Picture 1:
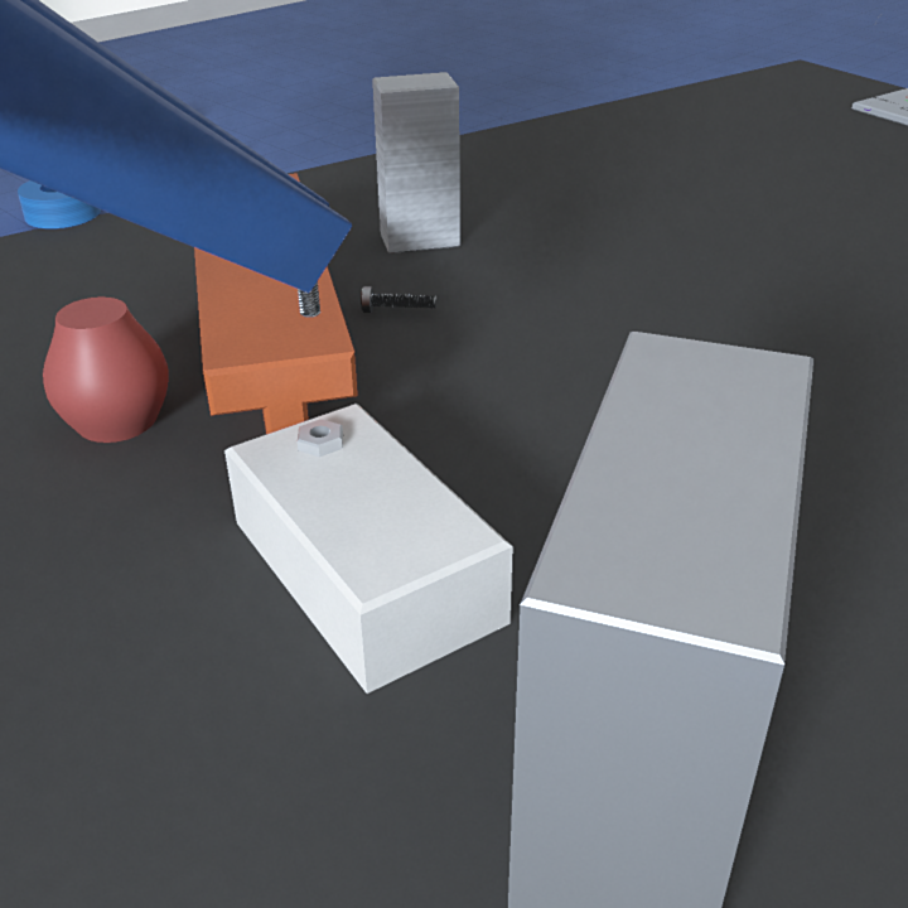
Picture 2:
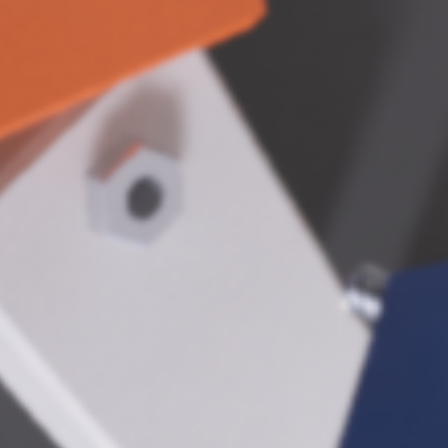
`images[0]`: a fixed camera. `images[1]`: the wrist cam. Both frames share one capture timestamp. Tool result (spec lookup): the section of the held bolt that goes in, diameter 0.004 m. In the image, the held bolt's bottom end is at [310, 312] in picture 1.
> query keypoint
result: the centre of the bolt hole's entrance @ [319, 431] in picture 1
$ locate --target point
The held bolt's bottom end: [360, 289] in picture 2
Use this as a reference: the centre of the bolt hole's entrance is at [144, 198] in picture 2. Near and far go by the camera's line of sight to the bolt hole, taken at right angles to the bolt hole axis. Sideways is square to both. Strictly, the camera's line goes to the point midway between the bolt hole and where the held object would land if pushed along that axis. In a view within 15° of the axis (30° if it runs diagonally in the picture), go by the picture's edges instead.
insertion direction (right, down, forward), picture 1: [0.02, 0.82, 0.58]
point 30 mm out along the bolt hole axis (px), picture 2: [385, 307]
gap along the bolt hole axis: 26.9 mm
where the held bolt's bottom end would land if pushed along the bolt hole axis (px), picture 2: [149, 194]
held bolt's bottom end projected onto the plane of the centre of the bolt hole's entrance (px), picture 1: [322, 431]
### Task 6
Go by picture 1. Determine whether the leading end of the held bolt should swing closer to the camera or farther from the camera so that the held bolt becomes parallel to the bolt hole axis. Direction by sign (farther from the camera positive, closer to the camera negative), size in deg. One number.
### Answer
-1
